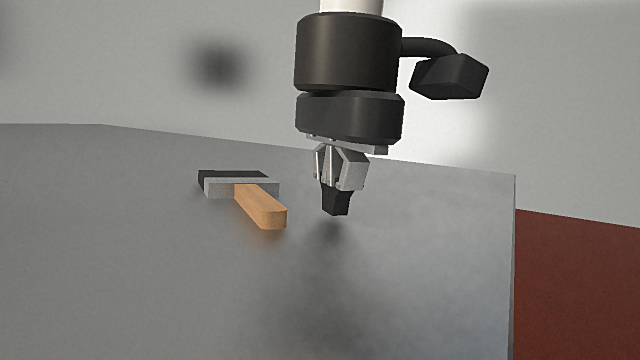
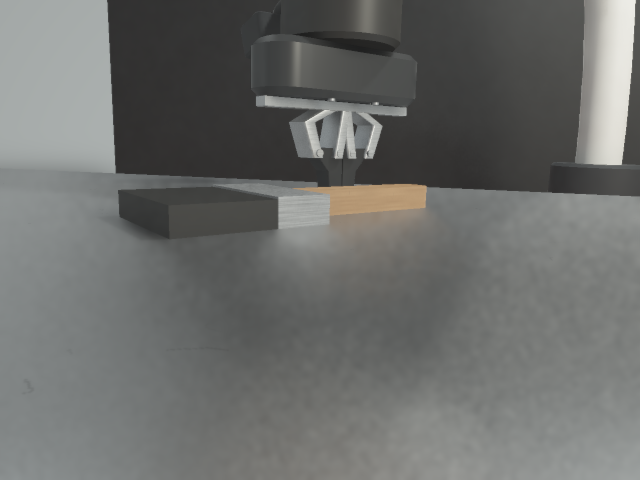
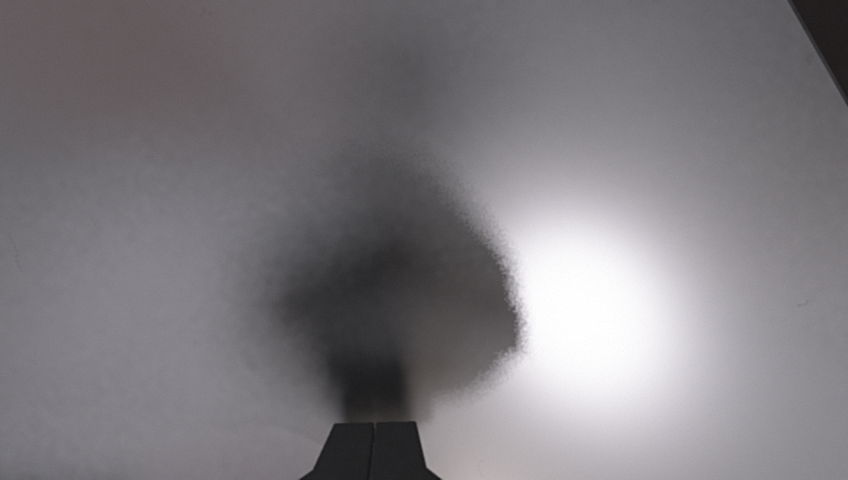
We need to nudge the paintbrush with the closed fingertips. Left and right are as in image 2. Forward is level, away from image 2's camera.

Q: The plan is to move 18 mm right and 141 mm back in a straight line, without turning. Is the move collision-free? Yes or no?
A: No
